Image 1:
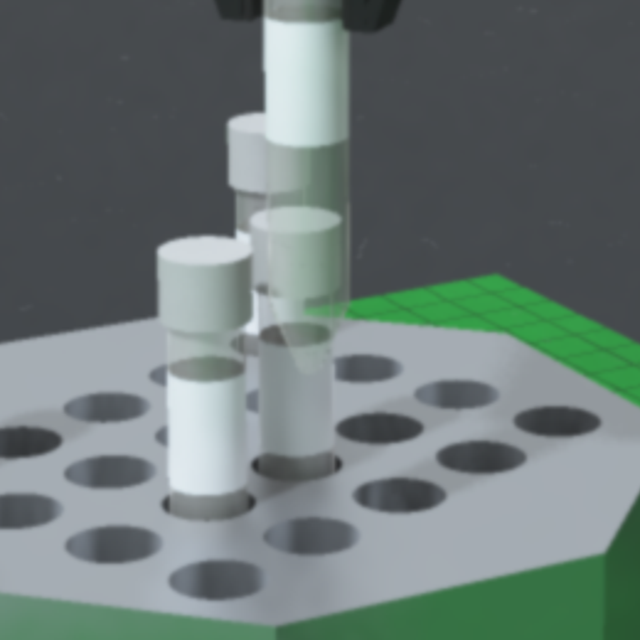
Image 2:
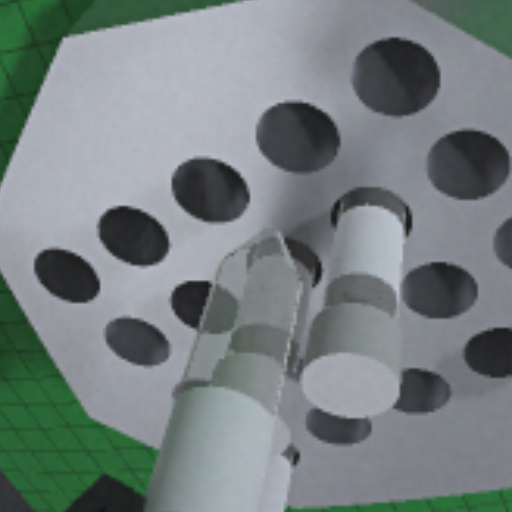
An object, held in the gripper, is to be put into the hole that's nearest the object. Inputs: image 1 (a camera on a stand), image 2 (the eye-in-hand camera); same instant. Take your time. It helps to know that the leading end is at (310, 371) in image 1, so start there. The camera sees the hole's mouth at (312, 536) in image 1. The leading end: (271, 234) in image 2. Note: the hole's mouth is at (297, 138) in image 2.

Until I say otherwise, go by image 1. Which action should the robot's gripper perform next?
It's lined up and straight, so push it straight in.
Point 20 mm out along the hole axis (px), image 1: (311, 435)
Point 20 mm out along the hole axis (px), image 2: (282, 192)
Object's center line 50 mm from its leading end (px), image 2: (217, 442)
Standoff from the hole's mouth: 32.5 mm
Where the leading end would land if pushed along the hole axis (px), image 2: (297, 142)
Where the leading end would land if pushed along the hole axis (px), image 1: (311, 533)

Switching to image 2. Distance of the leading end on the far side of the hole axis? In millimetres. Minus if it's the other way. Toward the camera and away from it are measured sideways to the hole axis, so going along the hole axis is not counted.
1.0

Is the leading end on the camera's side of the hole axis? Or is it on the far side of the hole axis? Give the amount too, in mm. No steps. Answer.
Far side, 1.0 mm
